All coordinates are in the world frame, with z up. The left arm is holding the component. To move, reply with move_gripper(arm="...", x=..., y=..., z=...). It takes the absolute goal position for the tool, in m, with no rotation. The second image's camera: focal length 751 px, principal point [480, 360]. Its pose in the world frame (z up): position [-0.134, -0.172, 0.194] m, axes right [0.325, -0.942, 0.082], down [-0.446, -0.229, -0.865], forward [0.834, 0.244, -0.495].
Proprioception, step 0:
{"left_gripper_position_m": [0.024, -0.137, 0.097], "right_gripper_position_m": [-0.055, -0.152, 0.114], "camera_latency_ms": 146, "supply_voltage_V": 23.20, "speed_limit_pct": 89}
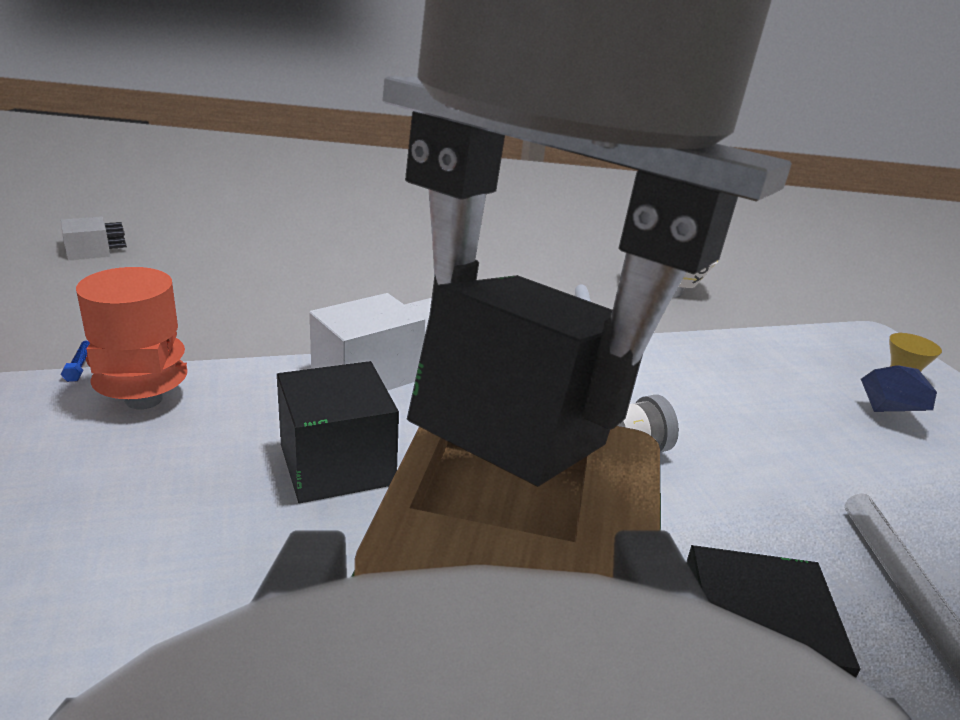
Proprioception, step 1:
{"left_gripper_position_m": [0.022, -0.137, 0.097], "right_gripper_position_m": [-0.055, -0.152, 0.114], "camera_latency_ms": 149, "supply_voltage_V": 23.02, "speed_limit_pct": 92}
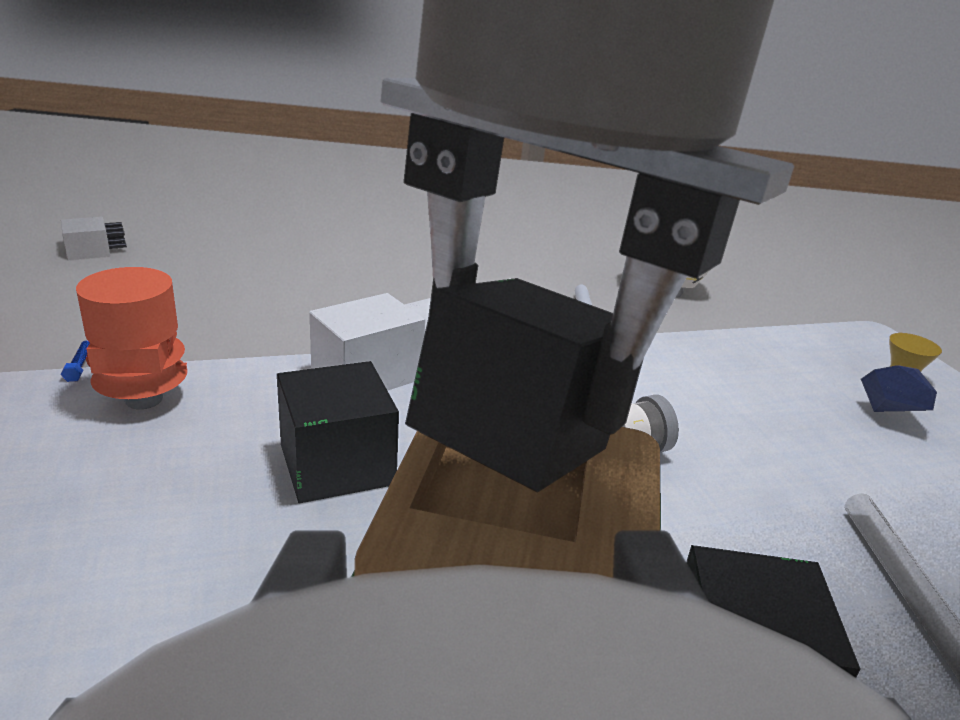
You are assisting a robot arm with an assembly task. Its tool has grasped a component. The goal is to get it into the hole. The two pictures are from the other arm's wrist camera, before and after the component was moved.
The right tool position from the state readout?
[-0.055, -0.152, 0.114]

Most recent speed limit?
92%

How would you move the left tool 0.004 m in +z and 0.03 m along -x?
move_gripper(arm="left", x=-0.008, y=-0.137, z=0.101)

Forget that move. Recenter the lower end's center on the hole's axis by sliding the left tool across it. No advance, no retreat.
move_gripper(arm="left", x=0.026, y=-0.136, z=0.097)
